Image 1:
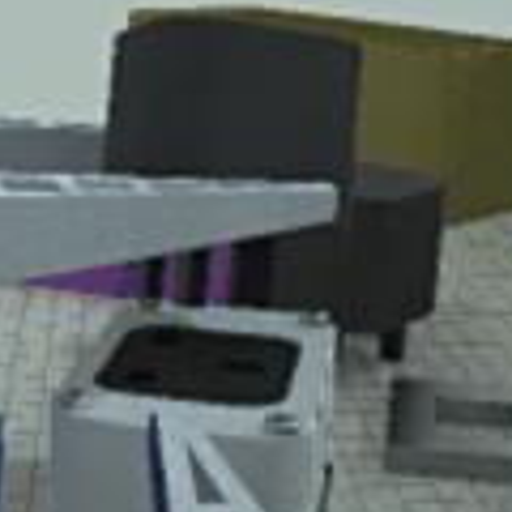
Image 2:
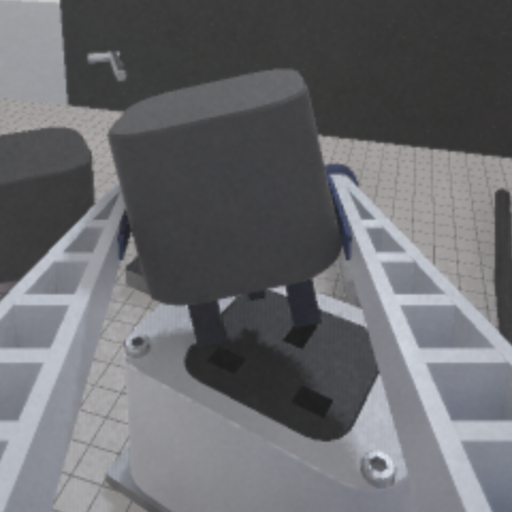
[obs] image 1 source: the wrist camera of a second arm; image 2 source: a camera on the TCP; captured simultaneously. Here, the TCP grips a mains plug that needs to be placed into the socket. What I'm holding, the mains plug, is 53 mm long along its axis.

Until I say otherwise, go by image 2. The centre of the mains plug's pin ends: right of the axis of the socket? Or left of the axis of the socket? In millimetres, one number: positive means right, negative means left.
-7

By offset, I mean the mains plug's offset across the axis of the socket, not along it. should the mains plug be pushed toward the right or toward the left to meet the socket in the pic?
toward the right

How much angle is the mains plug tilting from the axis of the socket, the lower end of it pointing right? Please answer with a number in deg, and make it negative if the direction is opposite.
13

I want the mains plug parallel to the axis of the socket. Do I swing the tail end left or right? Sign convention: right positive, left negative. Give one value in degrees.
13

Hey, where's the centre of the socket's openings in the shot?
(286, 352)

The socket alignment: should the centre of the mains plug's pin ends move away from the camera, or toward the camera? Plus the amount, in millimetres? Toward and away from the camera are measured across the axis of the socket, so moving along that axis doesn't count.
4 mm toward

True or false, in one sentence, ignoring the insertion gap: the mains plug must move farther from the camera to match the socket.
False, it must not move farther from the camera.

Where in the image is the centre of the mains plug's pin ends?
(258, 308)

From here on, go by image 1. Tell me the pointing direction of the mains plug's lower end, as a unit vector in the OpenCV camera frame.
[-0.10, 0.99, -0.08]

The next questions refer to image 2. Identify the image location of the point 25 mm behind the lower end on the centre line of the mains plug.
(235, 211)

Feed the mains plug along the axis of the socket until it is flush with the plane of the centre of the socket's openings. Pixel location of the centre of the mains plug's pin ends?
(258, 339)

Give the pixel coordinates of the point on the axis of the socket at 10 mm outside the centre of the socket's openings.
(287, 316)

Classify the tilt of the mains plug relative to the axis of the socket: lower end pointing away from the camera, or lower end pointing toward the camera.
Toward

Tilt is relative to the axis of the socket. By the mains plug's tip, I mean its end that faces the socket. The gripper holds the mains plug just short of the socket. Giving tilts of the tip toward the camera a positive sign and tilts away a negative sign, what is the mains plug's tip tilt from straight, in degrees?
+7°

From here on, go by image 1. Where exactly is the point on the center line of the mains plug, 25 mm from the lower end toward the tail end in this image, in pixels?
(224, 180)

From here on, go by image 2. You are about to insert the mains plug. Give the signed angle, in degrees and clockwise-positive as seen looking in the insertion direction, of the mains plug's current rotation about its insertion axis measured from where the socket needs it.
-32°

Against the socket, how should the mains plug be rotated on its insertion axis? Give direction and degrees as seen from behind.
Clockwise 32°

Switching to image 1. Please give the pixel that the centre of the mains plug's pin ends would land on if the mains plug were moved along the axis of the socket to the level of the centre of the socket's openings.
(209, 349)

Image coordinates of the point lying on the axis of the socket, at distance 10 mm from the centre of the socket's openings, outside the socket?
(205, 313)

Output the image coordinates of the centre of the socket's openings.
(202, 362)

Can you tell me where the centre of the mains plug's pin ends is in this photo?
(212, 307)

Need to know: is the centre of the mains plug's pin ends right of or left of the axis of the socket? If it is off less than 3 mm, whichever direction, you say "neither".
neither

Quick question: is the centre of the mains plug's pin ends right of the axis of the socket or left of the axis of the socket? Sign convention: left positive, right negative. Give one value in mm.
-1
